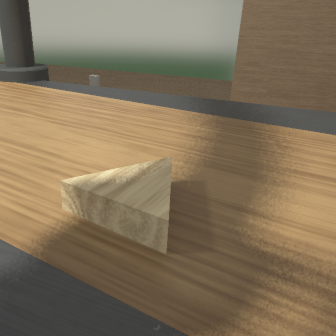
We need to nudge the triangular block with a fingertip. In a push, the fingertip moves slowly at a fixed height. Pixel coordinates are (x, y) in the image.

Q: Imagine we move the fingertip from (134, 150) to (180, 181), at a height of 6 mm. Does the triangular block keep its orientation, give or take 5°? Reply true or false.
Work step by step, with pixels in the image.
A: In the image, it goes mostly right.
The center of mass is at (133, 196). Projected to the push's height, it's at (133, 201).
The push's line passes above the center of mass.
Pushing right, above the center of mass, turns it clockwise.
Answer: false
